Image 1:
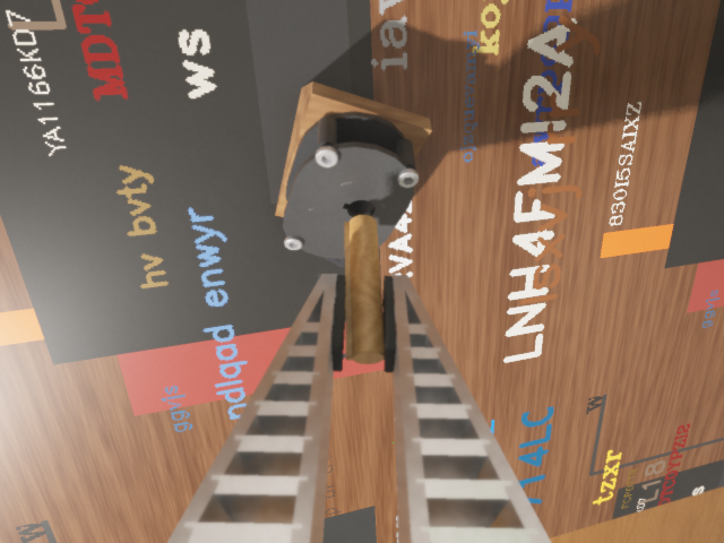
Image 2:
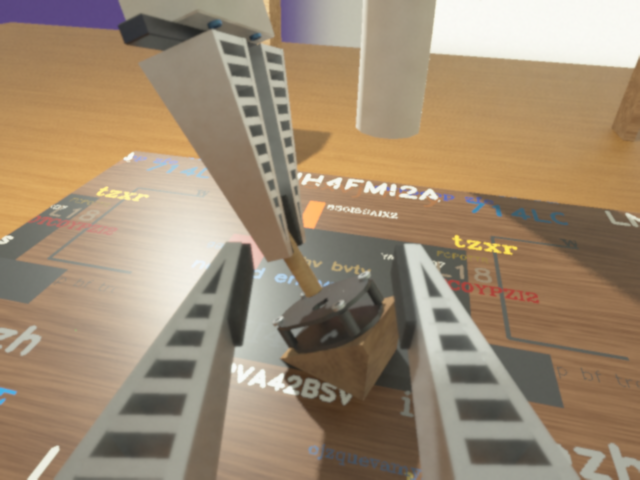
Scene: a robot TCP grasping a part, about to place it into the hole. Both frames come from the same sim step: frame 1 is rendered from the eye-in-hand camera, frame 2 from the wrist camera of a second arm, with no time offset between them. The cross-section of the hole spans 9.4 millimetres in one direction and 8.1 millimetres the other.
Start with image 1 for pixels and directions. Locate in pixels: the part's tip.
[362, 223]
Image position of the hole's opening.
[361, 209]
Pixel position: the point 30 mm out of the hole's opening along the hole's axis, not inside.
[364, 299]
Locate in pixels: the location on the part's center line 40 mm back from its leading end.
[368, 357]
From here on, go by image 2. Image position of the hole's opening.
[320, 304]
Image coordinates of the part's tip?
[314, 292]
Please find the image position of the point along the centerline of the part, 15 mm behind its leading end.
[296, 262]
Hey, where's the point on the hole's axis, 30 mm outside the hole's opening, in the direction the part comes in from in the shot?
[283, 244]
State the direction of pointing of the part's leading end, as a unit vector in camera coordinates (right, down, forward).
[0.51, 0.85, 0.17]
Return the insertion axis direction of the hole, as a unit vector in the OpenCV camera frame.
[0.51, 0.85, 0.17]
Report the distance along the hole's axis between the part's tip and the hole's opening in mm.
5.9 mm
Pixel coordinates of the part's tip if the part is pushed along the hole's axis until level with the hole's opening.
[321, 304]
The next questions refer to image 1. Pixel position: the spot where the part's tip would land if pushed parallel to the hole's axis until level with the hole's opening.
[362, 207]
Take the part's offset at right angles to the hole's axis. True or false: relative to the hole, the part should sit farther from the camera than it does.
True
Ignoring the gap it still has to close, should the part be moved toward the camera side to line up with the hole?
No
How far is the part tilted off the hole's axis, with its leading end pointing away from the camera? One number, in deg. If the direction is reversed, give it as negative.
0.0
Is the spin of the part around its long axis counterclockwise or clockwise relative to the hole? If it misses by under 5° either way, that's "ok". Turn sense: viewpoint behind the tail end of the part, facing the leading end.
Counterclockwise
